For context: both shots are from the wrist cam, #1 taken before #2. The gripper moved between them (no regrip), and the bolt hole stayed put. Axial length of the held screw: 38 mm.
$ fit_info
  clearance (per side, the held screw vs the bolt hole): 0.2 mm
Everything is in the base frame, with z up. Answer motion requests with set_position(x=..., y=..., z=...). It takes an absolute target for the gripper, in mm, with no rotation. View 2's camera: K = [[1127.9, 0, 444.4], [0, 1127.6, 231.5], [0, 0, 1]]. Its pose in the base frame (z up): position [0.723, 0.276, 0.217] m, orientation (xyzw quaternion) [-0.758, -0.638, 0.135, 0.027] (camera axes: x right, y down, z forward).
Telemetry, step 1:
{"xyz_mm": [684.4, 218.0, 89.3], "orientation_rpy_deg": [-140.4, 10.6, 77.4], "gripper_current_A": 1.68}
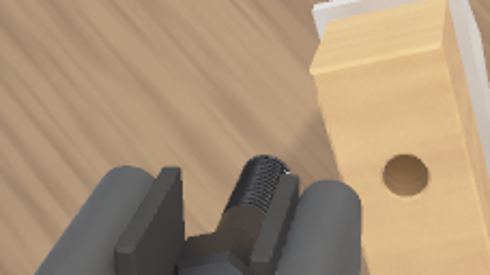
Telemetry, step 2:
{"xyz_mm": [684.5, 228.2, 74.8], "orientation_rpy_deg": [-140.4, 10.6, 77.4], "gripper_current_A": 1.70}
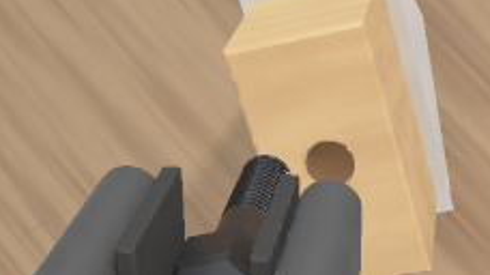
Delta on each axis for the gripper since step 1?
[0.1, 10.2, -14.5]

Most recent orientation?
[-140.4, 10.6, 77.4]

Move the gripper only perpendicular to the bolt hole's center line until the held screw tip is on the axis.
set_position(x=688.9, y=235.0, z=71.0)
